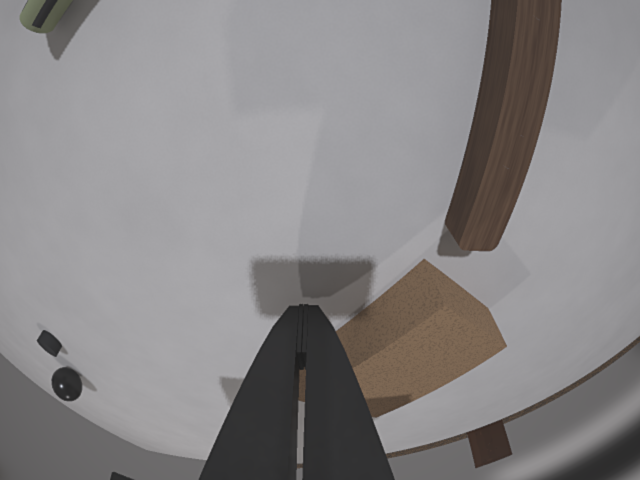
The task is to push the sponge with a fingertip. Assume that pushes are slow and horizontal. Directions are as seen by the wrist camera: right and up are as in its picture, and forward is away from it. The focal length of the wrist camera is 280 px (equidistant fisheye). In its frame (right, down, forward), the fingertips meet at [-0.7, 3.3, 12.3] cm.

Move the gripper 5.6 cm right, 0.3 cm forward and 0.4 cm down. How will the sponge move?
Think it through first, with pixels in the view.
The push goes from [305, 313] to [421, 316].
In the view, it goes mostly right.
The center of mass is at [396, 358]. Projected to the push's height, it's at [395, 350].
The push's line passes above the center of mass.
Pushing right, above the center of mass, turns it clockwise.
Answer: It slides, and turns clockwise by about 30° (seen from above).

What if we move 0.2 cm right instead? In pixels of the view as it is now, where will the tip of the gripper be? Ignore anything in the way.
[309, 313]
